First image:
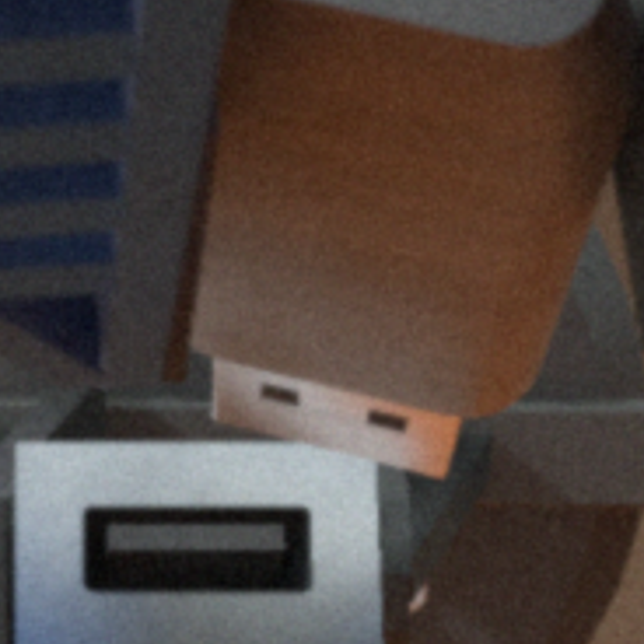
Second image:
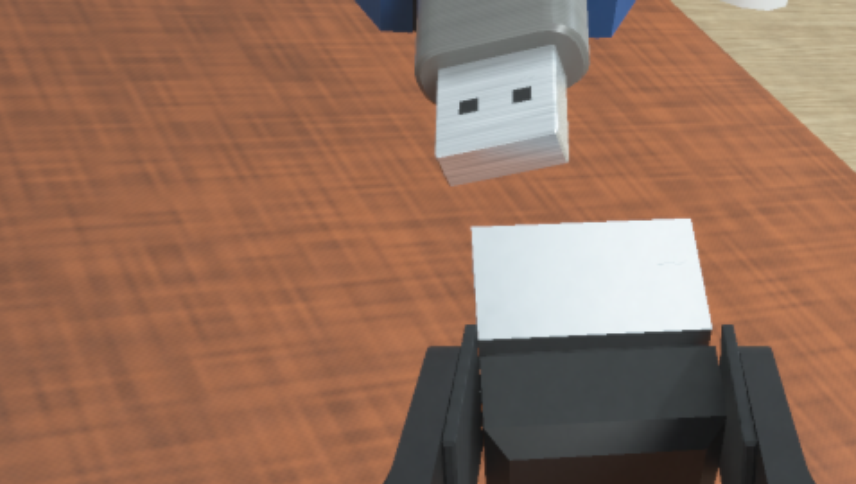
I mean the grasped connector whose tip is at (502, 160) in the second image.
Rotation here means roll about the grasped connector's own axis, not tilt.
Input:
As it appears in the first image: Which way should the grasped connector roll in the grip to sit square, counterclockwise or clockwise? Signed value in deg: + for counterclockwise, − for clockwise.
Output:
20.7
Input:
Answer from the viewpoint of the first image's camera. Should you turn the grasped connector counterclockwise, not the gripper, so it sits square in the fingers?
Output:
Yes
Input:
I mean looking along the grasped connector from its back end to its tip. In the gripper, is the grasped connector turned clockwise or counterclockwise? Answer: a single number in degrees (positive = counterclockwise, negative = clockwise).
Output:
-20.7
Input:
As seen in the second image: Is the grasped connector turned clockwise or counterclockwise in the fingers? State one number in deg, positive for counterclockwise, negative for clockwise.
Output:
20.7
